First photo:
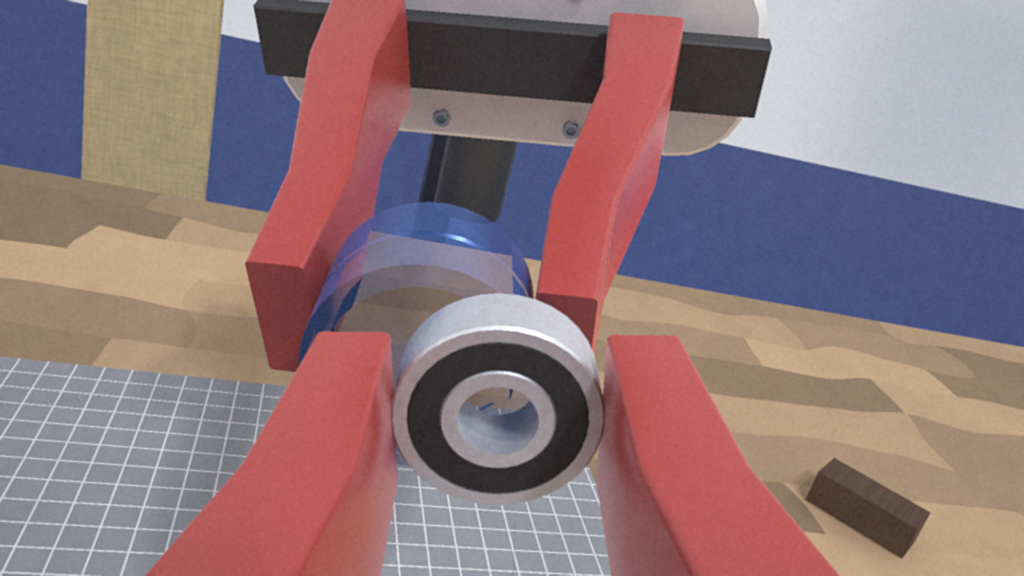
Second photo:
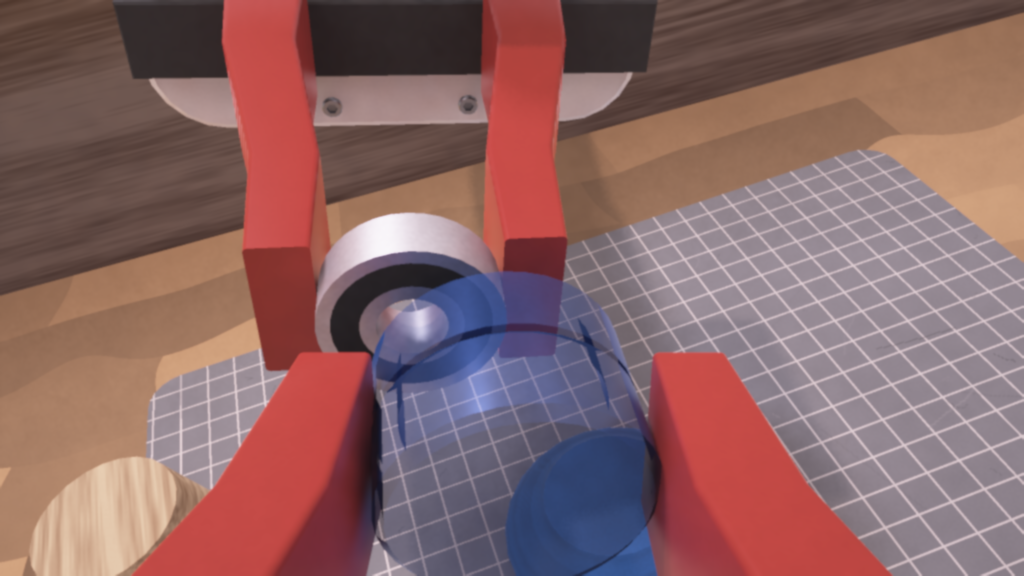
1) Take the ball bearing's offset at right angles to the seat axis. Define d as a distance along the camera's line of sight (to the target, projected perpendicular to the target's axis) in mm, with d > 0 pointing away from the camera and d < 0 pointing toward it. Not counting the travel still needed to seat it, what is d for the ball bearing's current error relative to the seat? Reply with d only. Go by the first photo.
-4

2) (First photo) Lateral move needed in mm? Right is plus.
-11 mm

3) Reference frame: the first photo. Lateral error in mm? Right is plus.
11 mm

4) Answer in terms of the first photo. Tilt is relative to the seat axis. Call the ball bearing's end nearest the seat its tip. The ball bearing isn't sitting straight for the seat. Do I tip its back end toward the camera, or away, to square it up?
Away

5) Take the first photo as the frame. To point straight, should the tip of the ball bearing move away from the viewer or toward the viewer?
toward

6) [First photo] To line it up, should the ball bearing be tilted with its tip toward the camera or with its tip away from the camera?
Tilt it 1.5° with its tip toward the camera.
